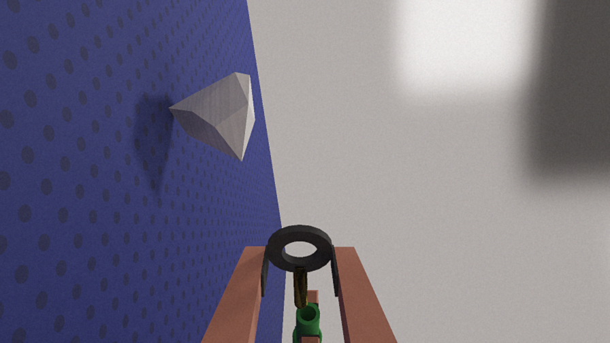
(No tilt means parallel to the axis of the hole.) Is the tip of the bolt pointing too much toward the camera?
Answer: Yes
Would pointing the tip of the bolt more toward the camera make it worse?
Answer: Yes
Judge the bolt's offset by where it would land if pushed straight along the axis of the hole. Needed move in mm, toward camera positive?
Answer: 3 mm
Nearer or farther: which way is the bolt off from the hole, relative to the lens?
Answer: Farther
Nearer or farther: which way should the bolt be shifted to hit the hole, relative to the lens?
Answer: Nearer
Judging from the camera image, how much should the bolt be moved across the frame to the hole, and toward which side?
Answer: 3 mm toward the right
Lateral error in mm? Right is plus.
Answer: -3 mm
